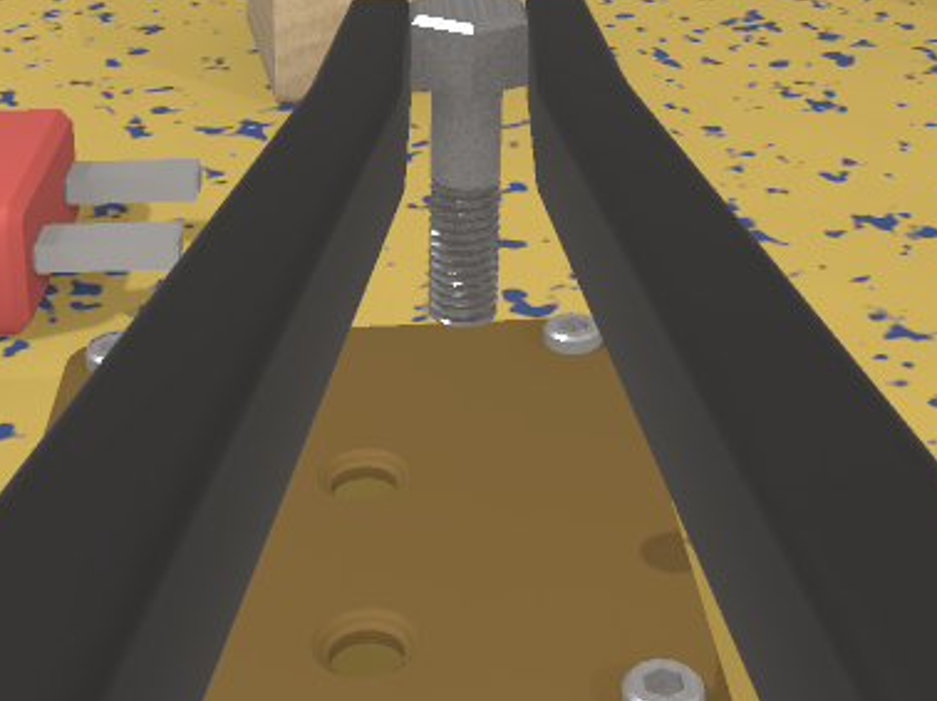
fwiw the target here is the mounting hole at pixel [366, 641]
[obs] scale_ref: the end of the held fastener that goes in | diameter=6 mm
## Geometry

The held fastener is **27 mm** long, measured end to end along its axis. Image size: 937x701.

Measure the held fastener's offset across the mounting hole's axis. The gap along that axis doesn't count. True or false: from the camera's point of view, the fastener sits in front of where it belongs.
False

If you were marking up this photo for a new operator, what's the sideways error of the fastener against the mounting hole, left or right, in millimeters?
Right, 8.7 mm

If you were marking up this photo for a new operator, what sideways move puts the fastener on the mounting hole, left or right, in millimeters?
Left, 8.7 mm

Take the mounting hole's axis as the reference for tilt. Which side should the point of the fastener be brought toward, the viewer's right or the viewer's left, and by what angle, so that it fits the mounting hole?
The viewer's right, 2°

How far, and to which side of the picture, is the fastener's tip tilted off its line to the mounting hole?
2° to the left
